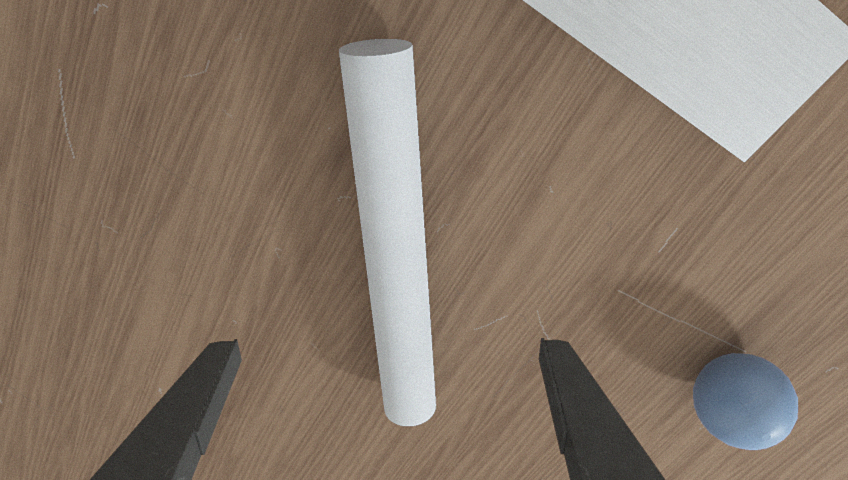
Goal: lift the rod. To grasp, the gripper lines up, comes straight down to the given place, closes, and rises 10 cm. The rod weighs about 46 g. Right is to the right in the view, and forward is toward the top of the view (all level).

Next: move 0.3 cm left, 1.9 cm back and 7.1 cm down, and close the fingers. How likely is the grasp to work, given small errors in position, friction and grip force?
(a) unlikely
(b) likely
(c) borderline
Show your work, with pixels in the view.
Open fingertips: (295, 255) and (494, 254)
Their height above the table: 0.9 cm
Way in: clear.
The fingers overlap it by 1.2 cm from their tips.
Width at the pads: 2.0 cm
Once gripped, the pads press on it head-on.
Weight: about 46 g
Center of mass: (395, 257), 0.1 cm horizontally from the middle of where it's gripped
The pads can hold that.
Answer: b

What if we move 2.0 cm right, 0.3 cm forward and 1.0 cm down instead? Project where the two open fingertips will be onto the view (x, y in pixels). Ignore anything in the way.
(330, 314) and (616, 312)

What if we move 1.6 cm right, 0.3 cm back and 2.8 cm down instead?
(326, 290) and (580, 288)

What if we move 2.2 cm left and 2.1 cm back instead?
(164, 414) and (441, 413)

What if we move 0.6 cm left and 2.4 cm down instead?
(240, 290) and (502, 289)

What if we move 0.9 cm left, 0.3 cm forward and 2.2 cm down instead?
(226, 287) and (492, 286)

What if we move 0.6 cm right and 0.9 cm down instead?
(274, 325) and (559, 324)

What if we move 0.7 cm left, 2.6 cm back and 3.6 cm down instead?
(263, 336) and (490, 336)

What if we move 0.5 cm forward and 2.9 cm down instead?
(265, 265) and (524, 263)
